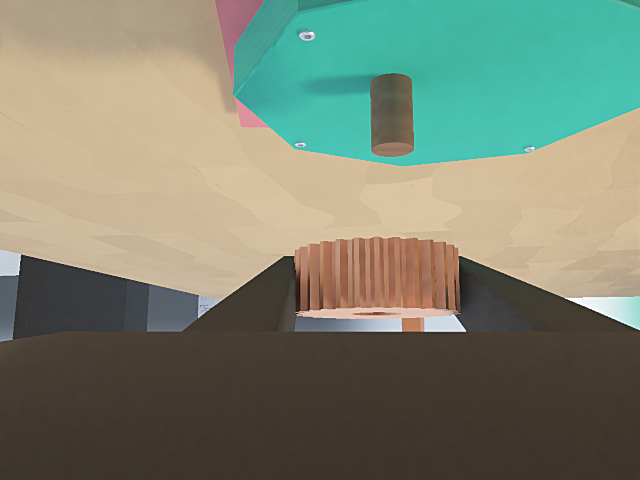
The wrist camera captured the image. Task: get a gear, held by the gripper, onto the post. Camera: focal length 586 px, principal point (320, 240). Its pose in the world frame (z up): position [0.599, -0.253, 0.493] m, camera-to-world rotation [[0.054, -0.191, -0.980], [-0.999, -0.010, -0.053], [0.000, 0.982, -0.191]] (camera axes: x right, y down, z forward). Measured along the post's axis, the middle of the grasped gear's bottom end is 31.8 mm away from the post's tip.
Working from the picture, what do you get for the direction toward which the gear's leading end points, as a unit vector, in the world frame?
[0.00, 0.00, -1.00]
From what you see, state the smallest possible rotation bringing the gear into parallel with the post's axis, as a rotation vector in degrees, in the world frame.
[0, 0, 0]
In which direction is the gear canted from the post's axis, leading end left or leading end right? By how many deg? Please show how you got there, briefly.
Leading end at (375, 252)
10 mm back along its center line: (376, 287)
If it were straight, that would be at (376, 287)
The difference has a component of 0.0 px right
At about 3.51 px/mm, that's 0.0 / 3.51 = 0.0 mm
Its tail end leans asin(0.0 / 10) = 0° that way
Final answer: 0°
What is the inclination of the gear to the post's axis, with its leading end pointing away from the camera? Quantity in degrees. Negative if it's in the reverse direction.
0
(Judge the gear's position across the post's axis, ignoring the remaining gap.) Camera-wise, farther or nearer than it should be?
Nearer
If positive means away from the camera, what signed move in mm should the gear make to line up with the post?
+2.6 mm
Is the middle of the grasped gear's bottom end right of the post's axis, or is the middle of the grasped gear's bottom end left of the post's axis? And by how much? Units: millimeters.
5.7 mm left
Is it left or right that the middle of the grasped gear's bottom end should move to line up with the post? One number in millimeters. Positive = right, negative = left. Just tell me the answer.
+5.7
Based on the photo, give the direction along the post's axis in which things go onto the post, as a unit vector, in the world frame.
[0.00, 0.00, -1.00]
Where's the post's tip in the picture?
(392, 150)
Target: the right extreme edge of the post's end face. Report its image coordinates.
(414, 149)
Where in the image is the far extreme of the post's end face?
(392, 157)
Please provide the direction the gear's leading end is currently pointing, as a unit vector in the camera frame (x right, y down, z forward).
[0.00, -0.98, 0.19]
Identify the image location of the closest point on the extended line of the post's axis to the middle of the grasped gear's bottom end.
(395, 253)
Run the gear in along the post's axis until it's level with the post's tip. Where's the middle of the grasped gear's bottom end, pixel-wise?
(373, 147)
